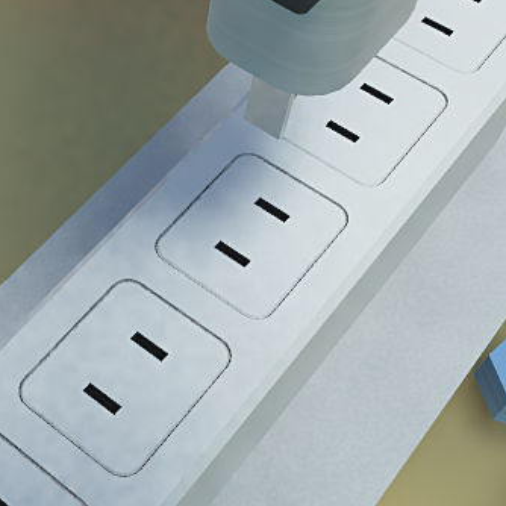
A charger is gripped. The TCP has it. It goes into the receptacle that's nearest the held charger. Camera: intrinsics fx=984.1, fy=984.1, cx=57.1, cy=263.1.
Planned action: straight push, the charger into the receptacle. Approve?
Yes. It's lined up and straight, so push it straight in.
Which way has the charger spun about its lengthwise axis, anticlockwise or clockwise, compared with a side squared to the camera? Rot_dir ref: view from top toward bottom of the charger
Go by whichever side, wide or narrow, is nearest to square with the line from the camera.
Clockwise
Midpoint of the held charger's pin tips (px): (287, 103)
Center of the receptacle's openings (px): (252, 231)
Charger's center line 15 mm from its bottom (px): (306, 31)
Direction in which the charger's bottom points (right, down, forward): [0.02, 0.53, 0.85]
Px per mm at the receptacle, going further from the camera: 4.5
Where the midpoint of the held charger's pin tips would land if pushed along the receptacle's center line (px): (252, 231)
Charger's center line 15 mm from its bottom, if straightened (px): (306, 31)
